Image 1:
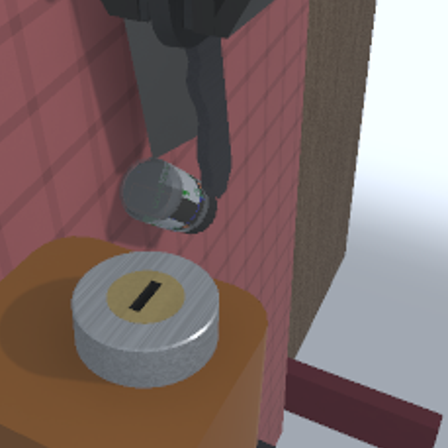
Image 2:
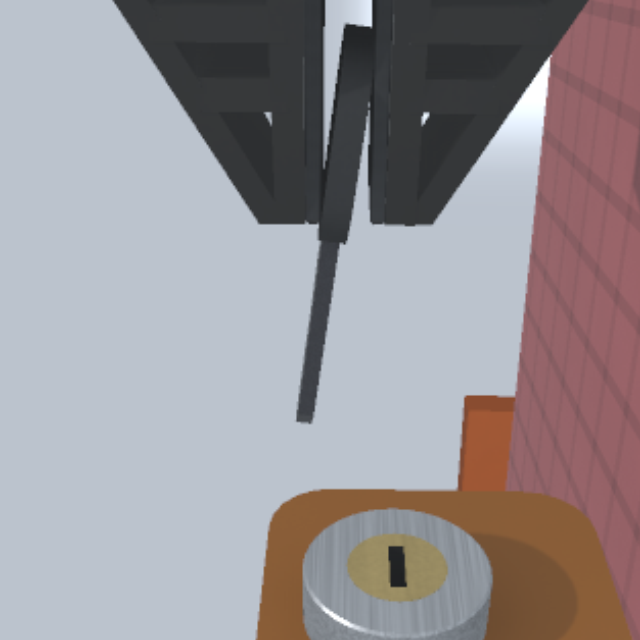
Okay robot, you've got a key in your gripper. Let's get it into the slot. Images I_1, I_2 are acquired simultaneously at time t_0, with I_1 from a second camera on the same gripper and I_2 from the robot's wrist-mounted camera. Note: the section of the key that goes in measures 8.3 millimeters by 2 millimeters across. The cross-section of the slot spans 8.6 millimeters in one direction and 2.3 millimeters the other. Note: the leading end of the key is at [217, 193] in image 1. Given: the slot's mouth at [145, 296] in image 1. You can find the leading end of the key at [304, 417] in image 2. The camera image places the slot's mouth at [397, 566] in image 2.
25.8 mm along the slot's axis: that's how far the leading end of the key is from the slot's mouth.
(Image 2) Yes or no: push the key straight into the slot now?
No. Swing the key's back end 7° left, pivoting on its tip. Move the key 12.9 mm right and 1.4 mm to the far side. Then push it straight in.
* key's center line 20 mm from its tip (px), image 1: [204, 74]
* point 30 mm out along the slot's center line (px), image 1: [141, 153]
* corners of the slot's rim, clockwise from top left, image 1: [151, 280], [162, 284], [139, 312], [128, 308]
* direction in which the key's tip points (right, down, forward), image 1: [0.12, 0.86, 0.50]
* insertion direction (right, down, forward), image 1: [0.00, 0.84, 0.55]
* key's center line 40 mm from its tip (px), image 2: [350, 95]
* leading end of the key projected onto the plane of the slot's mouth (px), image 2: [305, 570]
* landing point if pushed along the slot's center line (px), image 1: [212, 315]
